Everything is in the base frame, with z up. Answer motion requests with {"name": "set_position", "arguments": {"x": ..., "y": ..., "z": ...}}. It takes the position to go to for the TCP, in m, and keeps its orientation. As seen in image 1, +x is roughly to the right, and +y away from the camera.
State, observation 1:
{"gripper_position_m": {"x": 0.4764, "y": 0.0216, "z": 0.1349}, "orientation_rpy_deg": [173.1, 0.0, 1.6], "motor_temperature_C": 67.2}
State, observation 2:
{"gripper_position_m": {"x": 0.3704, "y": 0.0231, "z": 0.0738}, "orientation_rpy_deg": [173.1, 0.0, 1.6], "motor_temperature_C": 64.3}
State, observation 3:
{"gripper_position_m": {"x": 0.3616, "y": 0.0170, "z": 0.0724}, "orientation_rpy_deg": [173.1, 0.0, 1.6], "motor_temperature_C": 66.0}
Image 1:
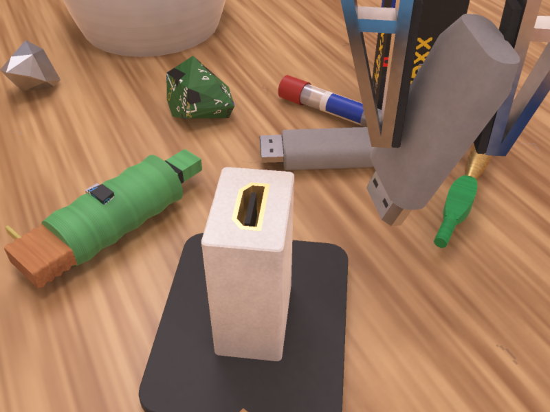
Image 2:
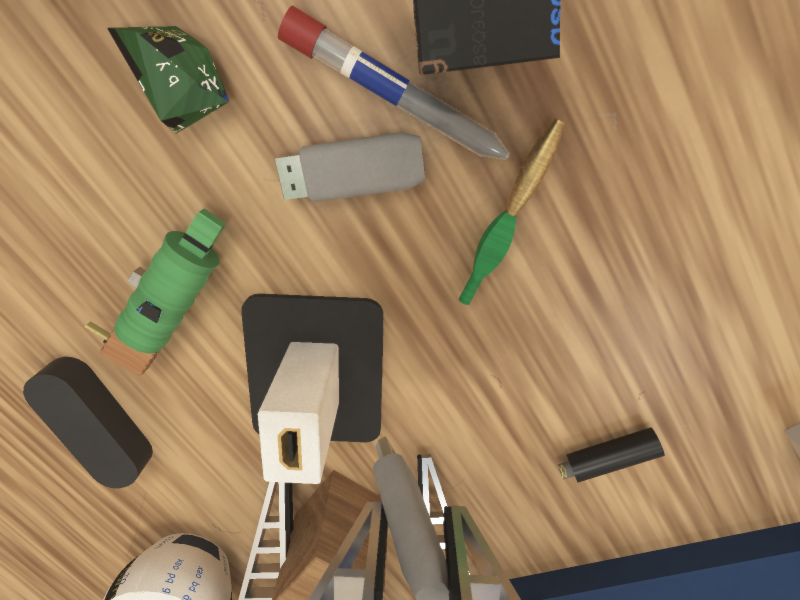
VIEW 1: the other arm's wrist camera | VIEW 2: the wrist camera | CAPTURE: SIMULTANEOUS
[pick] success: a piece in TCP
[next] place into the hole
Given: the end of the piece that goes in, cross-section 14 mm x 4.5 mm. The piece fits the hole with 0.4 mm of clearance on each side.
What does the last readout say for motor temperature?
66.0 C

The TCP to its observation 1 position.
{"name": "set_position", "arguments": {"x": 0.4764, "y": 0.0216, "z": 0.1349}}
